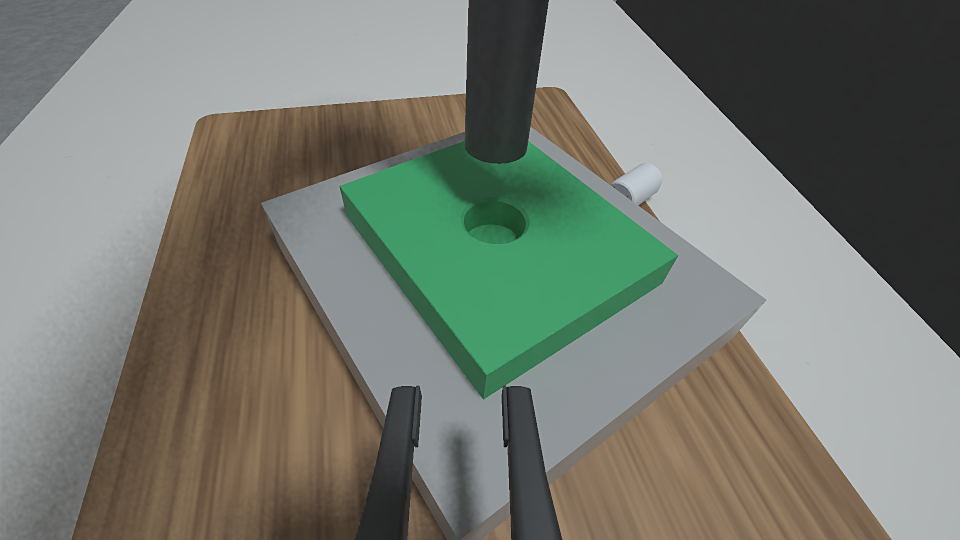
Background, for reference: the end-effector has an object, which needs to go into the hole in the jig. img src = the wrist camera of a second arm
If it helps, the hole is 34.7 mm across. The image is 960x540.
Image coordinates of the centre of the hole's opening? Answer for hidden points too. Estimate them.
[495, 219]
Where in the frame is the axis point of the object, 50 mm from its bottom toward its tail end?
[504, 43]
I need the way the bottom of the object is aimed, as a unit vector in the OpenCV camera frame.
[-0.04, 0.67, 0.74]
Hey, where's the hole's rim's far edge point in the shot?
[496, 199]
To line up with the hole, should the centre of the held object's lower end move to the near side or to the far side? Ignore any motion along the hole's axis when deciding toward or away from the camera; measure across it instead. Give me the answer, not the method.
near side
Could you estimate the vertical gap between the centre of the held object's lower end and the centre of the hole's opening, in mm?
35.3 mm
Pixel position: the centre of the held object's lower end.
[495, 145]
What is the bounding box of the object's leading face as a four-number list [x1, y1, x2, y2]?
[464, 129, 527, 163]
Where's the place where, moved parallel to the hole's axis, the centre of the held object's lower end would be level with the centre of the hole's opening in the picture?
[491, 198]
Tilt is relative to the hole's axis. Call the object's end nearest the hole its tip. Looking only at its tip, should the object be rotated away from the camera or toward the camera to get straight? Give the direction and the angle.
Away from the camera, 2.1°
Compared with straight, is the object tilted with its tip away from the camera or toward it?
It's tilted with its tip toward the camera.
